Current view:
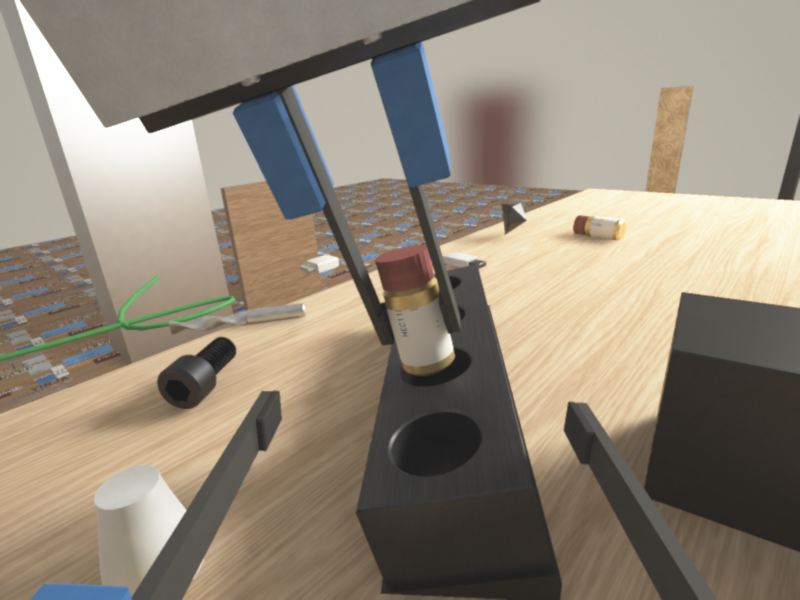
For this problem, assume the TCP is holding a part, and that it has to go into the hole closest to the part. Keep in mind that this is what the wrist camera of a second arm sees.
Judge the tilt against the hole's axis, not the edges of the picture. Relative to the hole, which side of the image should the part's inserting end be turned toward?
Right
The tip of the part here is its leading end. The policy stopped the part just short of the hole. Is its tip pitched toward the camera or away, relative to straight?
Its tip is pitched toward the camera.
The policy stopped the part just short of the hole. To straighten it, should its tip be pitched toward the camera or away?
Its tip should be pitched away from the camera.
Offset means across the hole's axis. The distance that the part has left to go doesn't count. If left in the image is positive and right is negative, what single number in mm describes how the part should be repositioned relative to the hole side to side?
-2 mm
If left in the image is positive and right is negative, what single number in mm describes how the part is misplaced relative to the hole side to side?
+2 mm
